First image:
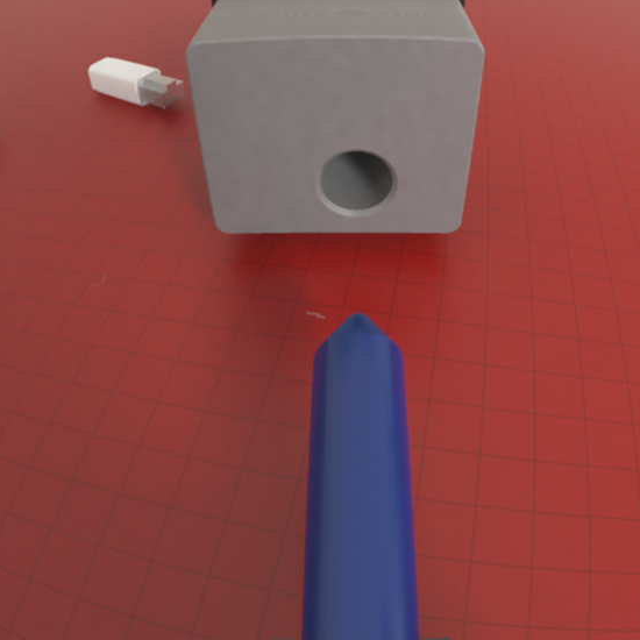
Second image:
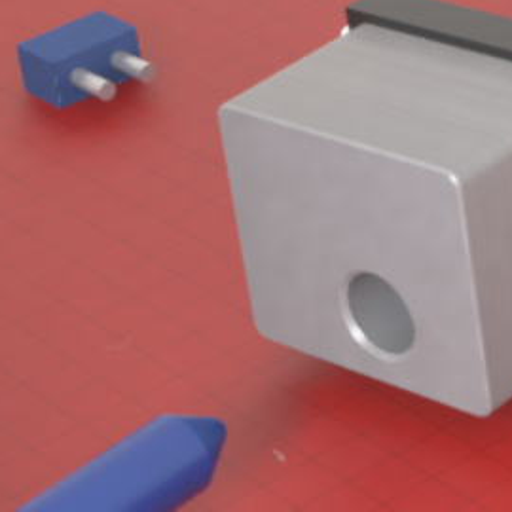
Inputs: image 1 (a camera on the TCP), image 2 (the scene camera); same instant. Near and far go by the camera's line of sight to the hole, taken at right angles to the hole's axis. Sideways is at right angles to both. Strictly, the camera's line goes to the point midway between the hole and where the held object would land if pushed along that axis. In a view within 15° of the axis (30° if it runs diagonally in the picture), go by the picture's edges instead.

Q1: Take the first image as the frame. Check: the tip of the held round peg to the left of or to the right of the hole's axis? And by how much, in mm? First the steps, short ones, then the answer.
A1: Tip at (357, 321), hole at (356, 184)
Gap along the axis ≈ 43.6 mm
Pushed straight in, it lands at (356, 186)
Its miss has a component of 0.0 px to the left
Scale that way ≈ 4.11 px/mm
Offset = 0.0 / 4.11 = 0.0 mm
Answer: 0.0 mm
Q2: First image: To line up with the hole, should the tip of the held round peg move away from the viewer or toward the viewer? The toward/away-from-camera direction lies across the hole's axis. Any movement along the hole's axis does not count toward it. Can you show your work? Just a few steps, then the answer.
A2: The first image: tip at (357, 321), hole at (356, 184)
The second image: tip at (218, 427), hole at (376, 316)
Let g be the gap along the axis, d the offset away from the first image's camera, and s the offset to the right in the first image
s ≈ 0.0 mm
In the first image it looks 25.7 mm out along the axis: 0.58 g + 0.82 d = 25.7
In the second image it looks 0.5 mm across the axis (down is positive): 0.79 d + 0.61 s = 0.5
Solving: g = 43.4 mm, d = 0.6 mm
Answer: Toward
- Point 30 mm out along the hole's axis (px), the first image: (357, 269)
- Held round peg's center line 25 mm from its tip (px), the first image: (358, 435)
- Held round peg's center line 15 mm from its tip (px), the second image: (159, 467)
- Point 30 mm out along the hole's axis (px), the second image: (269, 389)
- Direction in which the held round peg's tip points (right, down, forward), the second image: [0.62, -0.37, 0.69]
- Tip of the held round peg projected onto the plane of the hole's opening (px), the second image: (377, 319)
